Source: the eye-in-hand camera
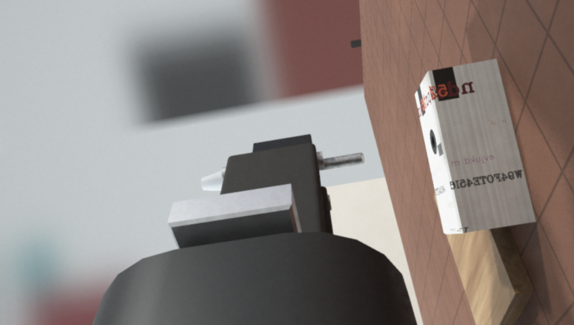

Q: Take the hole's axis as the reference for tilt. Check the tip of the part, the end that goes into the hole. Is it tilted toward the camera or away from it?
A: Toward the camera

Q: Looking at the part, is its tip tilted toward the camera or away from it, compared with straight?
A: toward

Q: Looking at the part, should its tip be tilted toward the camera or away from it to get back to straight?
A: away

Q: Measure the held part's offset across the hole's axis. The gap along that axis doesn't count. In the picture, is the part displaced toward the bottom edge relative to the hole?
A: Yes
